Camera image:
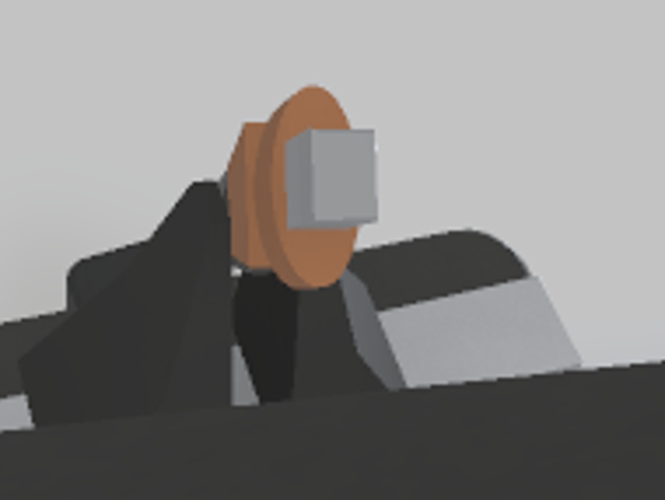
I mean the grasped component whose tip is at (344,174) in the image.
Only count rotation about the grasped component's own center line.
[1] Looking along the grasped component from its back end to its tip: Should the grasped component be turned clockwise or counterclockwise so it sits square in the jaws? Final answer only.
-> Clockwise
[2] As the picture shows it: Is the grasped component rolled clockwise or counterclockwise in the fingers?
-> Clockwise
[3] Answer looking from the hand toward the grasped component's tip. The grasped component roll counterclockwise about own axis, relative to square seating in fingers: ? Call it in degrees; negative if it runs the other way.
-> 10
